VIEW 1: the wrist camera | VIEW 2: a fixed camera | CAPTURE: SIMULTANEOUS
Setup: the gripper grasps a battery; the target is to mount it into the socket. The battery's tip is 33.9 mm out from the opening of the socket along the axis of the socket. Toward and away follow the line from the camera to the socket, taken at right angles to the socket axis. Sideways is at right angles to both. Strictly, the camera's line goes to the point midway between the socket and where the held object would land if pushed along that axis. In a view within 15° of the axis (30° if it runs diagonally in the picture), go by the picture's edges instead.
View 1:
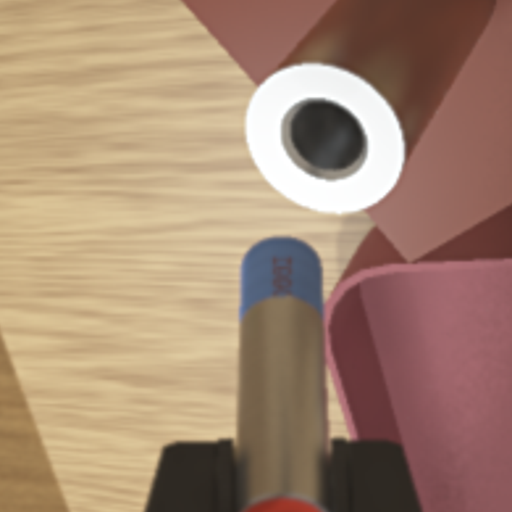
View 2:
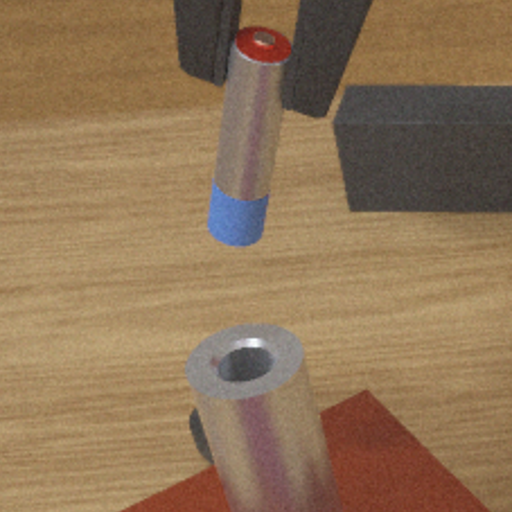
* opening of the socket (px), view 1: (323, 140)
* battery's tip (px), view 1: (281, 266)
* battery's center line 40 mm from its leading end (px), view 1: (282, 500)
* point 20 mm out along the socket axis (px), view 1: (277, 205)
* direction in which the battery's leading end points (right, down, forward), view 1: [0.00, -0.71, 0.70]
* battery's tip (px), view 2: (235, 228)
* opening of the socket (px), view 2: (244, 360)
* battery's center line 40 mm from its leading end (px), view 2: (260, 62)
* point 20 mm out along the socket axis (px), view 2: (222, 284)
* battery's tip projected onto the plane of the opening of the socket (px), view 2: (271, 361)
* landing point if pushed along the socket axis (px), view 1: (360, 146)
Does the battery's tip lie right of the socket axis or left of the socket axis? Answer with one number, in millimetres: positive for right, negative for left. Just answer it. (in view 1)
5.1
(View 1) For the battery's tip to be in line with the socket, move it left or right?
left
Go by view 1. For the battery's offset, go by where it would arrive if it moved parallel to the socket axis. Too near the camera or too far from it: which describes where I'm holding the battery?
Too near the camera.
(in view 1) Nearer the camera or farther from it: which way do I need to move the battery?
Farther from it.
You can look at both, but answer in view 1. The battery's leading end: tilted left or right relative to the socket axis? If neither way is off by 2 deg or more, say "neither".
left
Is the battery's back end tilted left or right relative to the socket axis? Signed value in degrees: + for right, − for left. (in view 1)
19.9
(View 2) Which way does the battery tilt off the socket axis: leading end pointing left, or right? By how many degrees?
left, 16.6 deg
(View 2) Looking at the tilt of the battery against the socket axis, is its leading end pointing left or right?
left
